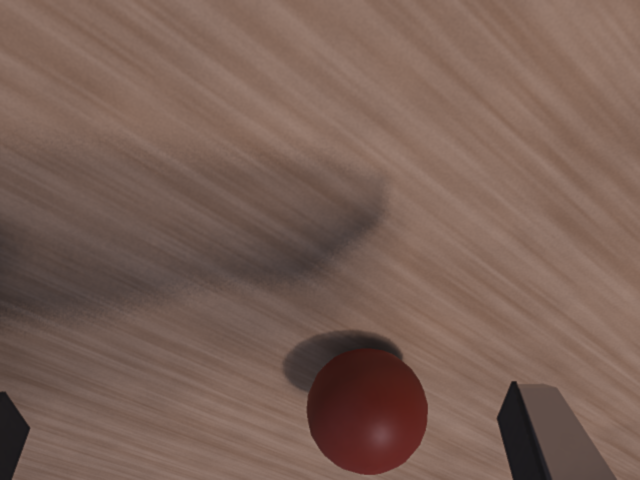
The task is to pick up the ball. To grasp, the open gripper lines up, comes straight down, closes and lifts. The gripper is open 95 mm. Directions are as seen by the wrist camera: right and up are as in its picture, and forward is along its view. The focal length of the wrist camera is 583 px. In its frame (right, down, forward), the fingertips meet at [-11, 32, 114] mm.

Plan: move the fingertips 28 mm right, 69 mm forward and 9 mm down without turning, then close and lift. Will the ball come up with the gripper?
No
